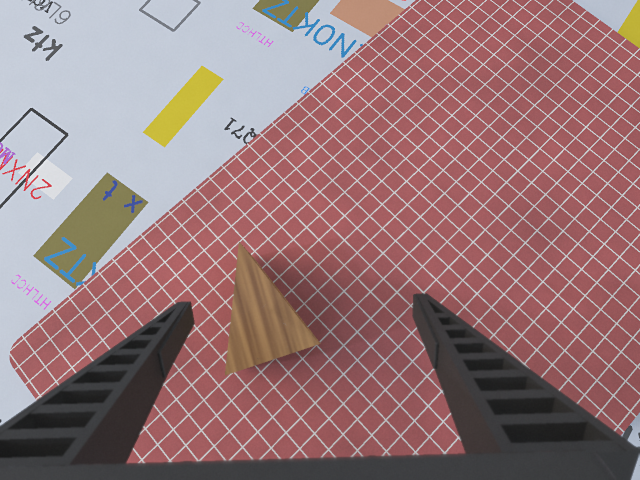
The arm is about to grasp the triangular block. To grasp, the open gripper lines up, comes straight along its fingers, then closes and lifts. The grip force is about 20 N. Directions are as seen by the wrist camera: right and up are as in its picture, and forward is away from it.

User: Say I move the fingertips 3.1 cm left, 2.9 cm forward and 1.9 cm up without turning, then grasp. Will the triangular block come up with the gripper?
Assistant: No

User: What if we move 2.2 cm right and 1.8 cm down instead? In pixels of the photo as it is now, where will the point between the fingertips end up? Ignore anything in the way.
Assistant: [359, 354]

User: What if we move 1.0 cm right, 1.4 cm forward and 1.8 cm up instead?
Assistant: [328, 259]

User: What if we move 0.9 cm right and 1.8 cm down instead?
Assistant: [326, 355]

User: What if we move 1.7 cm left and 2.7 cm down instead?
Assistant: [257, 379]

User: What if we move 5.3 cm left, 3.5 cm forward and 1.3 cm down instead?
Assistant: [193, 322]

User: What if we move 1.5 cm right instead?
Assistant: [340, 308]

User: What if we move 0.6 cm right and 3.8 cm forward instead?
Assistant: [318, 295]

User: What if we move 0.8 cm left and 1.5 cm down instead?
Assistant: [282, 347]
